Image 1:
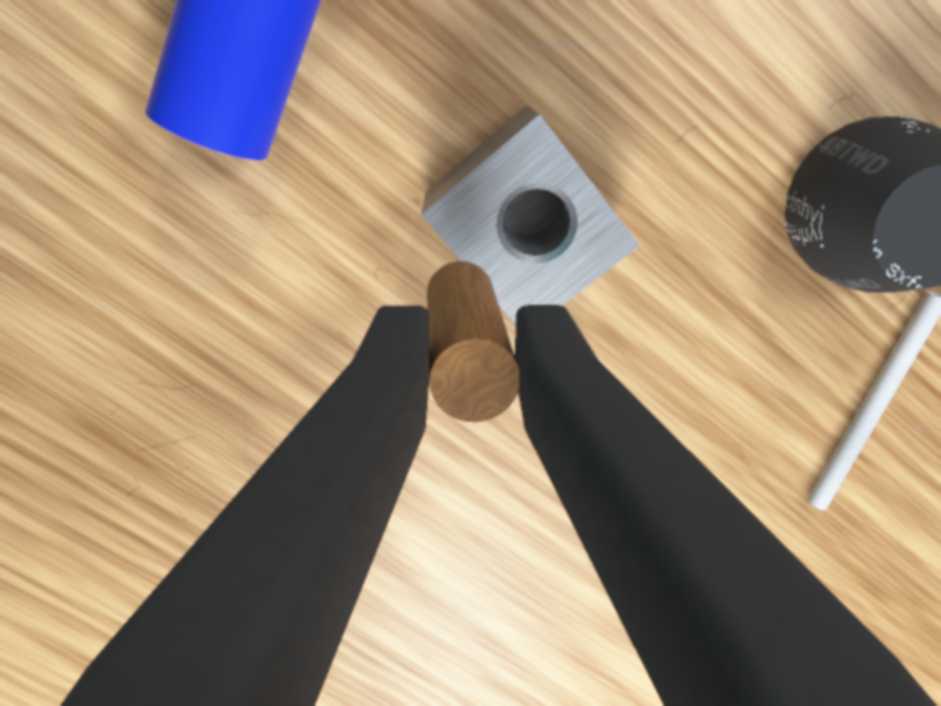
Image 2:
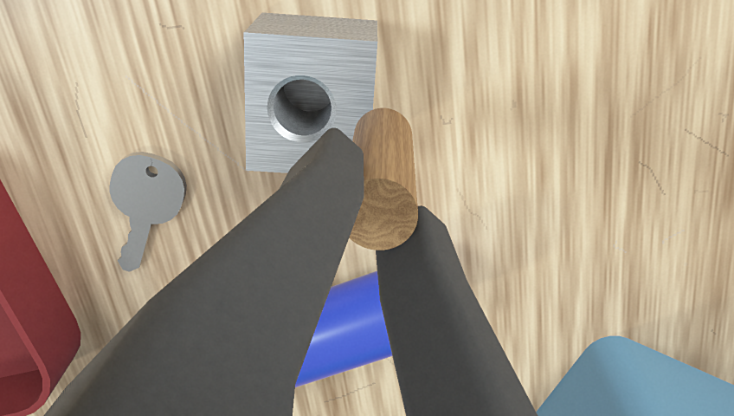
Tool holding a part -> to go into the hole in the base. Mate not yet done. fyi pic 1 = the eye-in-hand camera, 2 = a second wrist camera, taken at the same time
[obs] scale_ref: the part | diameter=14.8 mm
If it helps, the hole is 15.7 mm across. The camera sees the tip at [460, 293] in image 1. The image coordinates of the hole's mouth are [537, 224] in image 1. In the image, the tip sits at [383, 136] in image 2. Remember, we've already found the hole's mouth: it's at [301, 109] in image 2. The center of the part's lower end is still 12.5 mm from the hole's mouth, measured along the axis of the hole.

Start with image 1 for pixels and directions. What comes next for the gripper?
Swing the part's tail end 2° to the left, pivoting on its tip. Move the part 17.9 mm to the right and 12.7 mm toward the top of the picture. Then slide it straight in.
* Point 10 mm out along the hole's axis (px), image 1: [541, 233]
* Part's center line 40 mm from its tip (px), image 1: [471, 363]
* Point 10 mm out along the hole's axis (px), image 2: [298, 121]
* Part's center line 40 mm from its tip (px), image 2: [379, 198]
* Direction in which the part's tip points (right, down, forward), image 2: [0.04, -0.41, 0.91]
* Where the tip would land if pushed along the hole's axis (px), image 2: [382, 120]
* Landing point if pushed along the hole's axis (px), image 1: [459, 277]
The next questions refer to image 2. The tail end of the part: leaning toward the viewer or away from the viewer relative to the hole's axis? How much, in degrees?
Toward, 1°
